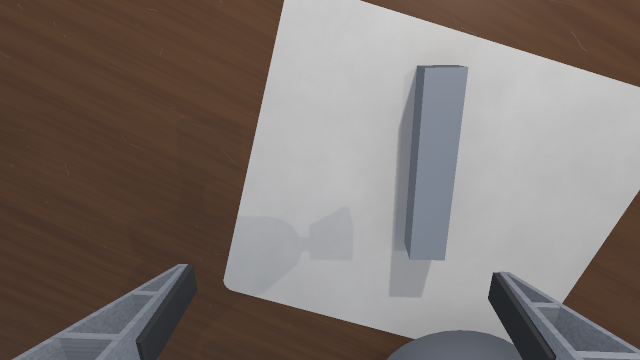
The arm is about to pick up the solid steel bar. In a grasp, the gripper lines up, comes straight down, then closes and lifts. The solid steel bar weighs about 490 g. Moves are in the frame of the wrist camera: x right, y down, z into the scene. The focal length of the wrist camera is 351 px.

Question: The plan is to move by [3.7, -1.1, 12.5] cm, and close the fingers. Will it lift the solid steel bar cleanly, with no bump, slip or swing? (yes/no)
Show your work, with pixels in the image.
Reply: Open fingertips: [315, 209] and [453, 211]
Their height above the table: 1.1 cm
Way in: clear.
The fingers overlap it by 1.1 cm from their tips.
Width at the pads: 2.6 cm
Once gripped, the pads press on it about 15° from head-on.
Weight: about 490 g
Center of mass: [431, 167], 3.1 cm horizontally from the middle of where it's gripped
That's more twist than the pads can resist.
Answer: no

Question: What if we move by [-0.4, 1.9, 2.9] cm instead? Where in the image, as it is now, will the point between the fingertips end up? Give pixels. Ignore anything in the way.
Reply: [325, 307]

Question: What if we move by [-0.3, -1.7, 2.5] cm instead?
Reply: [327, 219]
